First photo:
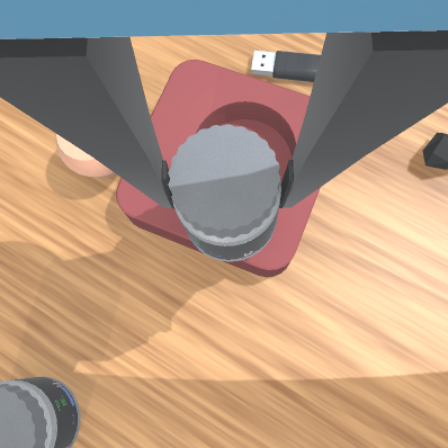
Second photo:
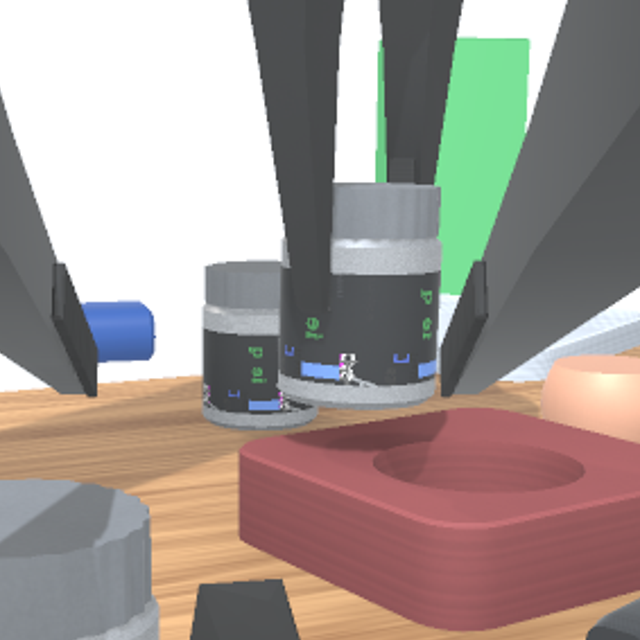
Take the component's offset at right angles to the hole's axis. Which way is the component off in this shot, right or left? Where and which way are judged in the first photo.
It's off to the left.
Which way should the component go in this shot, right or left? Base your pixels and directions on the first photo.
It should go right.
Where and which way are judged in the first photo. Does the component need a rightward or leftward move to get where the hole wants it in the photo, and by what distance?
Rightward, 6.3 mm
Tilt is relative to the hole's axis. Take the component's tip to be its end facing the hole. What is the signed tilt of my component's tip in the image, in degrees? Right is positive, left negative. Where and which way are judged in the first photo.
2°
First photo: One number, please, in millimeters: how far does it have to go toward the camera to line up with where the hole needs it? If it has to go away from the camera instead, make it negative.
-37.5 mm
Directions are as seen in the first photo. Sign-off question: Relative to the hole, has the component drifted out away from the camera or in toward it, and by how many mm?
In toward the camera, 37.5 mm
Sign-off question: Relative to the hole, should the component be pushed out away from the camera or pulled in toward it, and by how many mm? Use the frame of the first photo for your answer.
Out away from the camera, 37.5 mm
